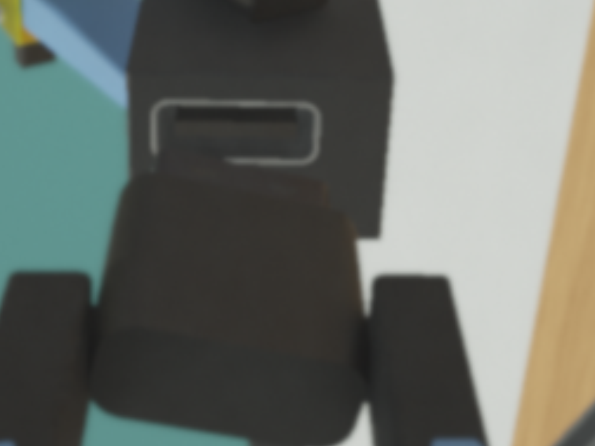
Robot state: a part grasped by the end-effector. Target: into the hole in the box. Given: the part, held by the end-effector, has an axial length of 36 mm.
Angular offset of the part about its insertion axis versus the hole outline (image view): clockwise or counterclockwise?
clockwise
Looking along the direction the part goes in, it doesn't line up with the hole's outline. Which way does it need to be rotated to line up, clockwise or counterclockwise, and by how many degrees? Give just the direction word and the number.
counterclockwise 12.7
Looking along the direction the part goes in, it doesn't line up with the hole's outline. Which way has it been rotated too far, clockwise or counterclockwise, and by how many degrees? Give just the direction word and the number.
clockwise 12.7
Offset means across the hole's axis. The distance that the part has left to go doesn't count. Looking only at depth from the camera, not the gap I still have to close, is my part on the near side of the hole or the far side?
It's on the near side.
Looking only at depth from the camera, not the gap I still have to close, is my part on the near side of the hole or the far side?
It's on the near side.
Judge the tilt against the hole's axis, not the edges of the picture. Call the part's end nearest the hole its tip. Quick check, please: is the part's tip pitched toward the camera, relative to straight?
No
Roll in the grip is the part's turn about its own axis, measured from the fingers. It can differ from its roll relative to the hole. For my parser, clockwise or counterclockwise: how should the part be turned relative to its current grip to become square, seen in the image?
counterclockwise
